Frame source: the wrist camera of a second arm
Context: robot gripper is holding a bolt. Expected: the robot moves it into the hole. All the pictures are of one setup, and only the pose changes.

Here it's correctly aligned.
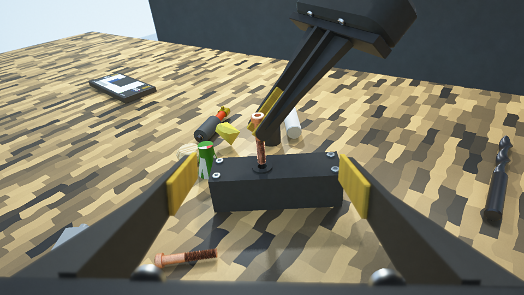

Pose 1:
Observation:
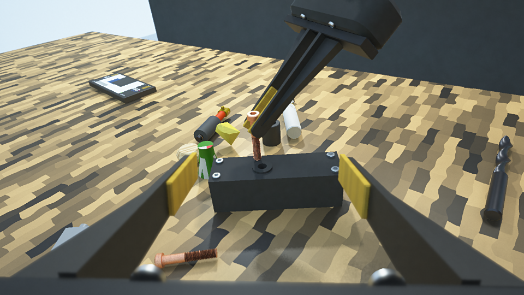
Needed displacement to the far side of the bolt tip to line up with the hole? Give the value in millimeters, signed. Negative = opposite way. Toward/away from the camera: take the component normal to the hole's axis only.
-10.2
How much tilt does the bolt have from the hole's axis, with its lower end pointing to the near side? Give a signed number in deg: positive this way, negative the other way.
0
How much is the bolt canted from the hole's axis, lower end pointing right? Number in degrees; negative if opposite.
0
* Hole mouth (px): (262, 166)
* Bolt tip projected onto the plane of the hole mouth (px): (257, 158)
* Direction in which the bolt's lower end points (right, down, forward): [0.07, 0.84, 0.54]
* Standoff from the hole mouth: 0.1 mm

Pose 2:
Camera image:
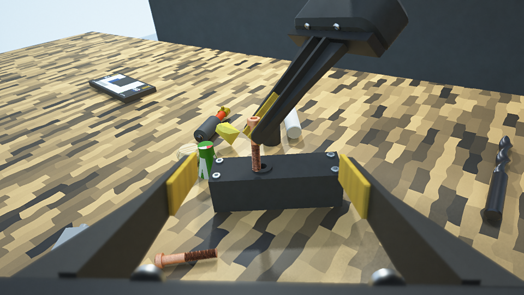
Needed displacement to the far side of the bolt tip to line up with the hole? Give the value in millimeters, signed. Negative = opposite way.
7.7
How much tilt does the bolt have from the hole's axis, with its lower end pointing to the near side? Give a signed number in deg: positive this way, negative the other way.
9
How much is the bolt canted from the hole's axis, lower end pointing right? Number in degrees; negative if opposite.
-2
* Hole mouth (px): (262, 166)
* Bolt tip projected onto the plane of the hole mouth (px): (257, 173)
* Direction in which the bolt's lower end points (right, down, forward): [0.04, 0.92, 0.39]
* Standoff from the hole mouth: 2.9 mm

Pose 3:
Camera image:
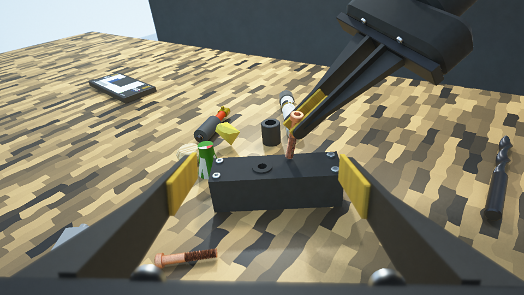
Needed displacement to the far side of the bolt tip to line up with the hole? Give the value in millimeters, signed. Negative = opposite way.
-9.2
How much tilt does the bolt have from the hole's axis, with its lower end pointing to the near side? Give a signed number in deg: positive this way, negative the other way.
-6
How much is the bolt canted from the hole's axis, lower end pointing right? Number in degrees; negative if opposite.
-9
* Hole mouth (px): (262, 166)
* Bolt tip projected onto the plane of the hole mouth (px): (289, 157)
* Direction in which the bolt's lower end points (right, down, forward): [-0.09, 0.77, 0.63]
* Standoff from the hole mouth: 0.7 mm

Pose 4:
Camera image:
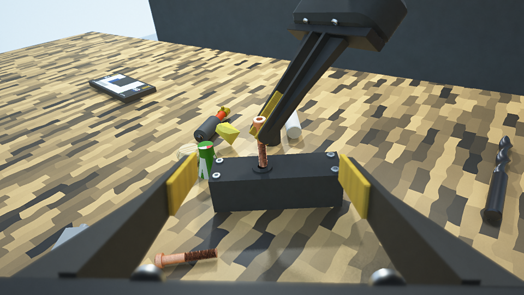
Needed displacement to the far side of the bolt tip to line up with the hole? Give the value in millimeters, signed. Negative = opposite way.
-1.0
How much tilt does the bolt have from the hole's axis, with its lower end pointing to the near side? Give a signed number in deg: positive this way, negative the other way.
0
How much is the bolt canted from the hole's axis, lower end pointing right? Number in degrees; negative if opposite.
0
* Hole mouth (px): (262, 166)
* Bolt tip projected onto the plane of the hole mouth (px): (263, 165)
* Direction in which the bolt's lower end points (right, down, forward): [0.07, 0.84, 0.54]
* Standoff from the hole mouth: 0.2 mm

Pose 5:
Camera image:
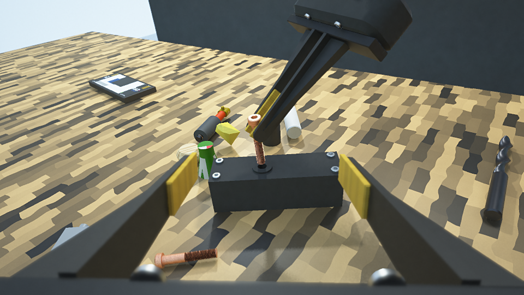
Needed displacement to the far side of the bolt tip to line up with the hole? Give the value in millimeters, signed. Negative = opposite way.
-2.0
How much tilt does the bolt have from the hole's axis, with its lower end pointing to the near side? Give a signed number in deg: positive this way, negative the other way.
-2
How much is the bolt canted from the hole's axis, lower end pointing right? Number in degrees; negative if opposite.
3
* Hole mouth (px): (262, 166)
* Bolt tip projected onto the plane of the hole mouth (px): (261, 164)
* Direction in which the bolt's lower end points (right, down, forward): [0.12, 0.82, 0.57]
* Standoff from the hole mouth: 2.0 mm
